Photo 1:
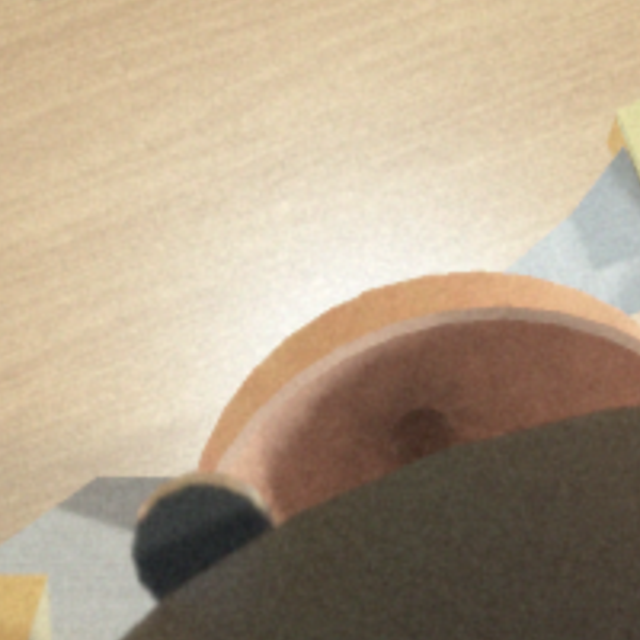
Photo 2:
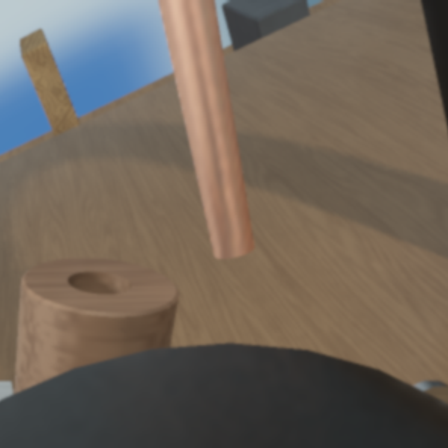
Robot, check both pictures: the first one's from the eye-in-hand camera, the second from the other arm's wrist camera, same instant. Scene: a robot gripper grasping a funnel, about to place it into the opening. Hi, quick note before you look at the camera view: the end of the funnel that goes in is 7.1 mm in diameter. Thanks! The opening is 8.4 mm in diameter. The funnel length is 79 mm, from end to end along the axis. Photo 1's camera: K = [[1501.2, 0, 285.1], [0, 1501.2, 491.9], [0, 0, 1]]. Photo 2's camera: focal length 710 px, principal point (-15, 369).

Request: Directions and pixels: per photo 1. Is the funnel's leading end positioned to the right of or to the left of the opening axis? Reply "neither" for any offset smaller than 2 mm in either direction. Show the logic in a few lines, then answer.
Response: Tip at (375, 312), opening at (541, 446)
Gap along the axis ≈ 1.1 mm
Pushed straight in, it lands at (375, 313)
Its miss has a component of 166.1 px to the left
Scale that way ≈ 8.76 px/mm
Offset = 166.1 / 8.76 = 19.0 mm
Answer: Left

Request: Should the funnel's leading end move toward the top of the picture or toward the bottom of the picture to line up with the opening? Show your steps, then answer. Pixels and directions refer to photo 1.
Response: Tip at (375, 312), opening at (541, 446)
Gap along the axis ≈ 1.1 mm
Pushed straight in, it lands at (375, 313)
Its miss has a component of 133.5 px toward the top of the picture
Scale that way ≈ 8.74 px/mm
Offset = 133.5 / 8.74 = 15.3 mm
Answer: Down

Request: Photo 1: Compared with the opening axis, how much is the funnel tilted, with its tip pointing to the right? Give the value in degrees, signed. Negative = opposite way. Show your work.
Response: Tip at (375, 312)
30 mm back along its center line: (403, 386)
If it were straight, that would be at (387, 275)
The difference has a component of 17.0 px to the right
At about 10.59 px/mm, that's 17.0 / 10.59 = 1.6 mm
Its back end leans asin(1.6 / 30) = 3° that way, so its tip points to the left
Answer: -3

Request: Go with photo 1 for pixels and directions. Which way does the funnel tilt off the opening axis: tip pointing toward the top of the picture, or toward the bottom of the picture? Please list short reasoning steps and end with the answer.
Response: Tip at (375, 312)
30 mm back along its center line: (403, 386)
If it were straight, that would be at (387, 275)
The difference has a component of 109.5 px toward the bottom of the picture
At about 10.58 px/mm, that's 109.5 / 10.58 = 10.3 mm
Its back end leans asin(10.3 / 30) = 20° that way, so its tip points toward the top of the picture
Answer: Up

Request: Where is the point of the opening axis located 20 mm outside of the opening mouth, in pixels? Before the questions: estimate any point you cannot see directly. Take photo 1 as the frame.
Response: (570, 441)

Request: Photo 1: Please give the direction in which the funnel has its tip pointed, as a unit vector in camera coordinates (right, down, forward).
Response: [-0.03, -0.35, 0.94]

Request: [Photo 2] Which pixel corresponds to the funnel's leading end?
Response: (234, 251)

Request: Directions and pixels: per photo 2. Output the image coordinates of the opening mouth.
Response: (99, 282)

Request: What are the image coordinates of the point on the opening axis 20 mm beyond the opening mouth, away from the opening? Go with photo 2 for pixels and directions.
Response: (117, 124)

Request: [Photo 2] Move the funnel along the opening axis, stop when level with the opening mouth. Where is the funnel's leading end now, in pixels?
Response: (232, 258)

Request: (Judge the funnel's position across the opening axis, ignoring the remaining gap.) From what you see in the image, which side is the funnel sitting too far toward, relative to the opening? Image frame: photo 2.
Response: The right
